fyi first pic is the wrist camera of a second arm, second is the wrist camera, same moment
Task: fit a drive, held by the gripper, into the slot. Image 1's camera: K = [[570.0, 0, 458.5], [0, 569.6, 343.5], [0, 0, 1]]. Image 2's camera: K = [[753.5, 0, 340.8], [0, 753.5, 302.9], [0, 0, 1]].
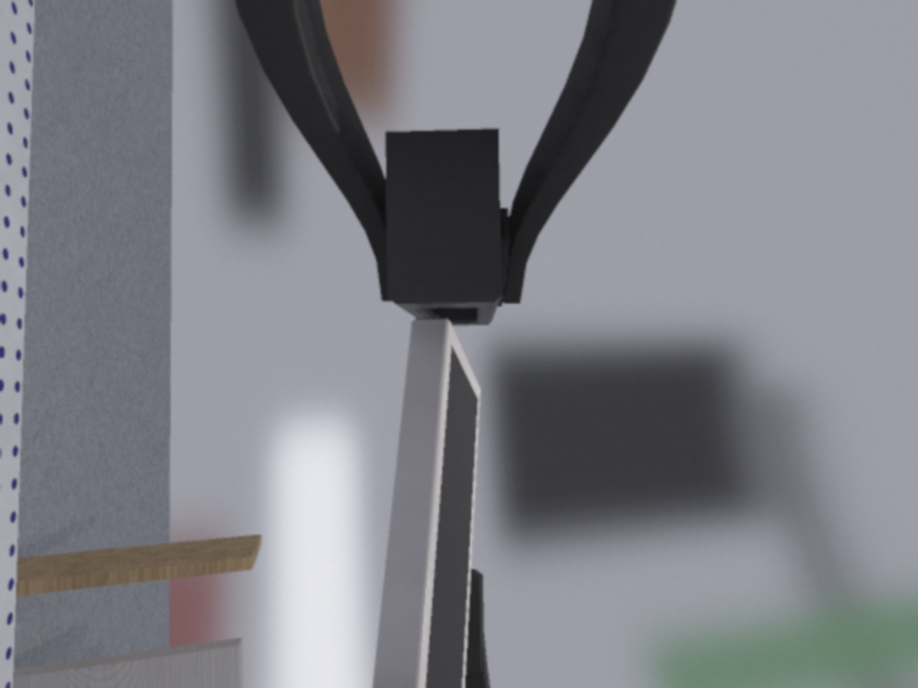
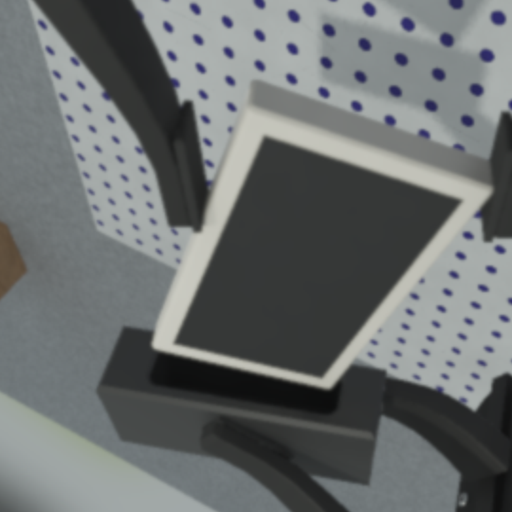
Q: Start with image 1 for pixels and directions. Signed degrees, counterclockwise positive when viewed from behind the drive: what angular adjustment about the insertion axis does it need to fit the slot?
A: -9
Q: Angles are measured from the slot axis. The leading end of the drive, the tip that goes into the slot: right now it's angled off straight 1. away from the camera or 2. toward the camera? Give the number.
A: 1
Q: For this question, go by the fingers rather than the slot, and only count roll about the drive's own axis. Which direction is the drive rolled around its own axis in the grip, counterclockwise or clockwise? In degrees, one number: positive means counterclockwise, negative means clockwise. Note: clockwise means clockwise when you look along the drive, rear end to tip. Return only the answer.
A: 0
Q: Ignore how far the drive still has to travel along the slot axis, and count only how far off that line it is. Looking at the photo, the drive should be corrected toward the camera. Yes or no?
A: No
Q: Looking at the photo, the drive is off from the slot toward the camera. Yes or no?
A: Yes
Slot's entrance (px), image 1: (452, 317)
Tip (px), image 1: (450, 358)
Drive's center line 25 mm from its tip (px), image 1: (444, 446)
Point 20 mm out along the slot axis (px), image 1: (453, 388)
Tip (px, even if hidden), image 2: (246, 356)
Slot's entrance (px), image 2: (245, 377)
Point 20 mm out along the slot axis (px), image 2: (239, 342)
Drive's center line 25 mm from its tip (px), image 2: (273, 310)
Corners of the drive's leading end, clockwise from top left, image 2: (159, 323), (329, 364), (328, 387), (154, 347)
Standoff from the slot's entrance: 11 mm
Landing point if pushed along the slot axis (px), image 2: (249, 376)
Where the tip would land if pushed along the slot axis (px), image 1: (450, 317)
